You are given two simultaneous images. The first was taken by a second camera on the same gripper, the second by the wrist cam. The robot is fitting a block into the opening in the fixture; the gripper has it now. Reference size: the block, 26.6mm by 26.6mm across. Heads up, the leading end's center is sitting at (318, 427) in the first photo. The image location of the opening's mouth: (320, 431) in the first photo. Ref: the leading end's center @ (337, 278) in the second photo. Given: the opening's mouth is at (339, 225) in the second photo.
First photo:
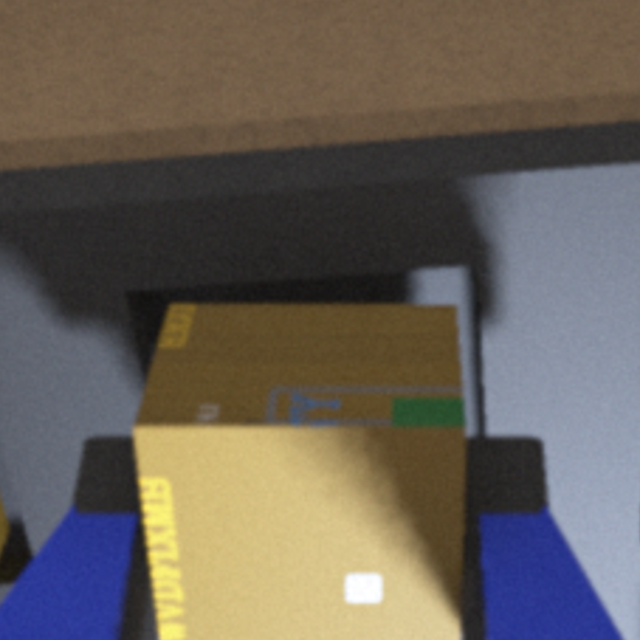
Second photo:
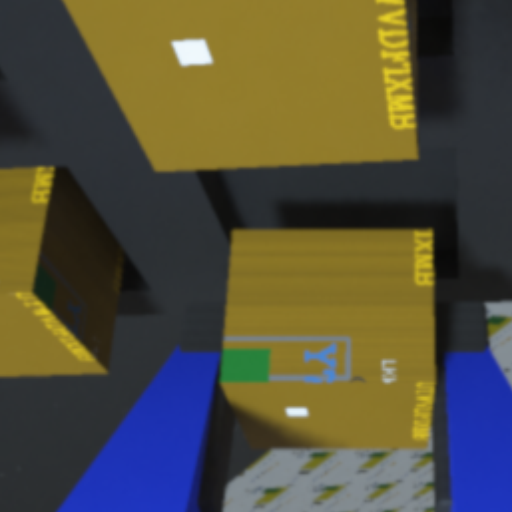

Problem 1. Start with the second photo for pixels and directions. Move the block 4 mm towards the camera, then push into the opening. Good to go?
No. Roll the block 5° counterclockwise, as seen from its back end. Then make that move, and guide it straight in.
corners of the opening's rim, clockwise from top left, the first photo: (124, 291), (478, 265), (492, 553), (184, 573)
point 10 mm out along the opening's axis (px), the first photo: (315, 483)
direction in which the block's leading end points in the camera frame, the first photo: [0.00, -0.58, 0.81]
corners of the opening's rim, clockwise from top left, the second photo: (189, 160), (455, 147), (459, 278), (249, 286)
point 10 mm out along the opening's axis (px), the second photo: (337, 286)
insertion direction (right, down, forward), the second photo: [0.00, -0.92, 0.40]
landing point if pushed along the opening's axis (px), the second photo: (338, 241)
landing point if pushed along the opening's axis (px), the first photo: (321, 395)
